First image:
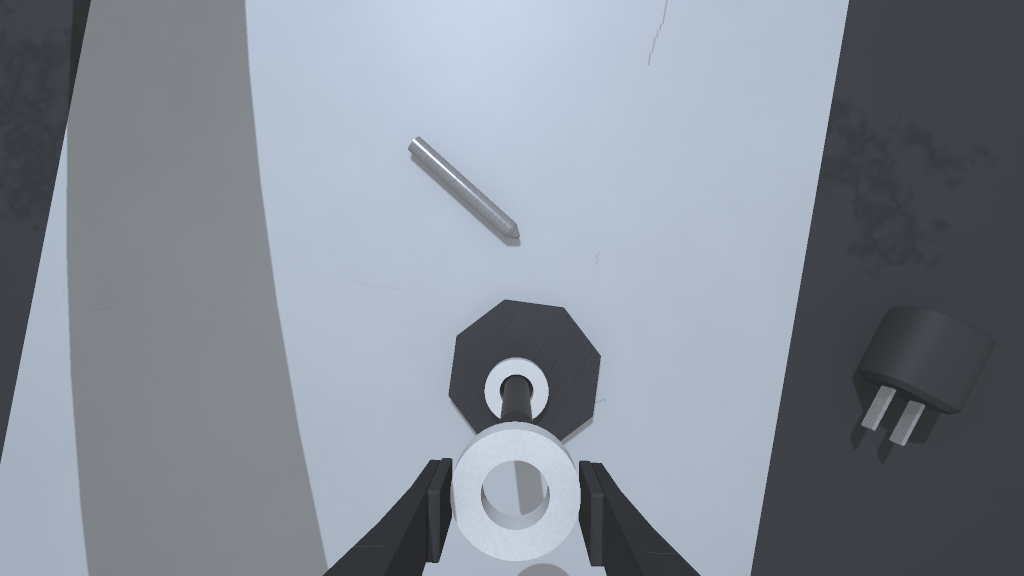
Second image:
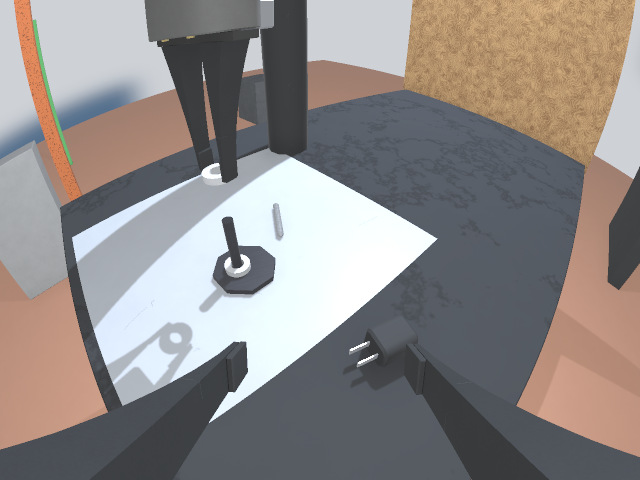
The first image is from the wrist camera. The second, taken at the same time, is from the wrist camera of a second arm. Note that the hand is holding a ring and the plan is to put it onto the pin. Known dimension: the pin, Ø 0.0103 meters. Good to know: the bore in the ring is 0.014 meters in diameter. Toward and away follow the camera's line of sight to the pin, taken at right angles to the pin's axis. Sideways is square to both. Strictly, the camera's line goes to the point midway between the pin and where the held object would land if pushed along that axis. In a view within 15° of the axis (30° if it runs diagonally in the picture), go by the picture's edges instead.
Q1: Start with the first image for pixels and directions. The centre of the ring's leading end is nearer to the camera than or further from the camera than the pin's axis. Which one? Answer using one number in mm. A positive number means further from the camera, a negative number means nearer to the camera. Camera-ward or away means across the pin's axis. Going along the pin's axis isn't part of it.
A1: -0.1
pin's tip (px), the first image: (516, 428)
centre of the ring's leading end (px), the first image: (515, 483)
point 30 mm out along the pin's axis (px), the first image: (515, 462)
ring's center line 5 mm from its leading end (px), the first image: (515, 492)
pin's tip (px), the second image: (227, 219)
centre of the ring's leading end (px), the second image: (219, 177)
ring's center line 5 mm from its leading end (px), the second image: (218, 171)
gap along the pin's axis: 43.4 mm
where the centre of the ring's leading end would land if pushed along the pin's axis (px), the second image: (227, 219)
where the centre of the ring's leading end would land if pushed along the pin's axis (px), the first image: (515, 427)
